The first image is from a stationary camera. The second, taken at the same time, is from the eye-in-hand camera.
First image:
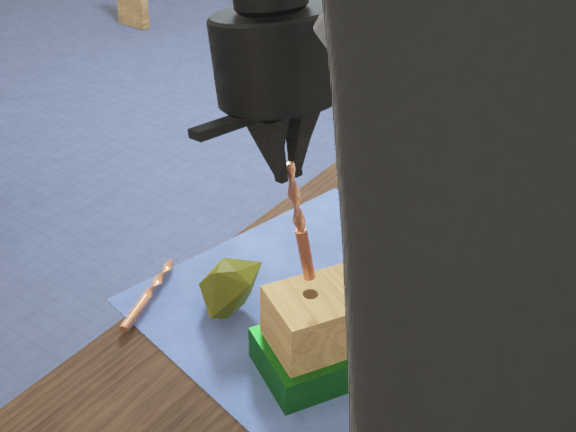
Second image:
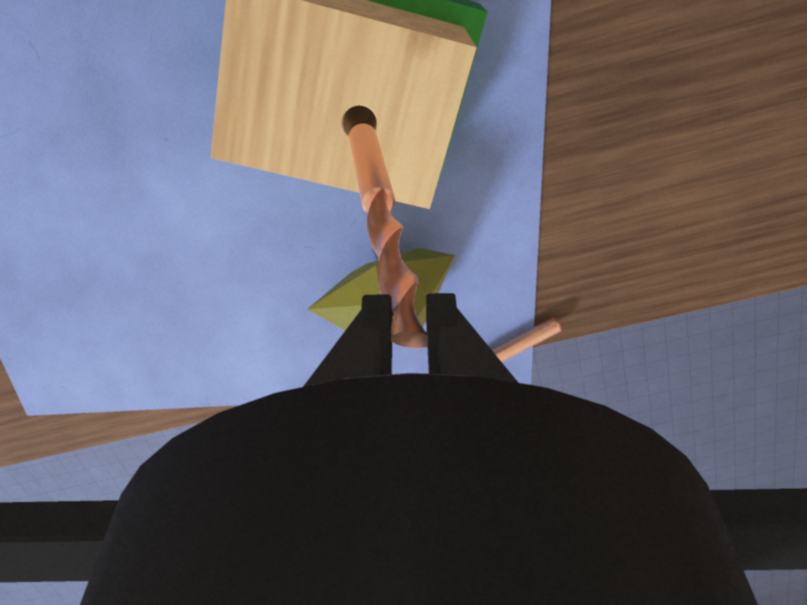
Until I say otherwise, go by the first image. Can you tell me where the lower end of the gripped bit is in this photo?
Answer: (309, 277)
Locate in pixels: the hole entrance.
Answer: (310, 293)
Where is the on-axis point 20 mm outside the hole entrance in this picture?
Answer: (311, 271)
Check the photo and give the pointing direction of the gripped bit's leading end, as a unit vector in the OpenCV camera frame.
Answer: [0.16, 0.82, 0.55]
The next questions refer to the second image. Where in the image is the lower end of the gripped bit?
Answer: (362, 136)
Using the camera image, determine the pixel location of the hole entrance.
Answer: (359, 123)
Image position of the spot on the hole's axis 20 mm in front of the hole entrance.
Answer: (355, 141)
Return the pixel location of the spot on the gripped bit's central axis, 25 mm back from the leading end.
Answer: (371, 173)
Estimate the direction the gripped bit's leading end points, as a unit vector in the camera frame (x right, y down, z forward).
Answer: [-0.15, -0.60, 0.79]
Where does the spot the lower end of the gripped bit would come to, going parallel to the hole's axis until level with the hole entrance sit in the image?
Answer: (365, 122)
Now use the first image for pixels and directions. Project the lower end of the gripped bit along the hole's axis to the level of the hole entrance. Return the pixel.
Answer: (308, 295)
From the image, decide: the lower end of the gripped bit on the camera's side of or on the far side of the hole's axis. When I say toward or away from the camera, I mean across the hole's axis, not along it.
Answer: Camera's side
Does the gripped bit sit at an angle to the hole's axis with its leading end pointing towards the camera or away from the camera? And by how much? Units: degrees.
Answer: 1° away
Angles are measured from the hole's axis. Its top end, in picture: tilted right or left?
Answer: left
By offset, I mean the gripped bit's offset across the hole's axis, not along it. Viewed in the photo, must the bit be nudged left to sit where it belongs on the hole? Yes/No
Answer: No
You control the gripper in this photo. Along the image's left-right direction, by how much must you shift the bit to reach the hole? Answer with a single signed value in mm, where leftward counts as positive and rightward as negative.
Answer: -1 mm
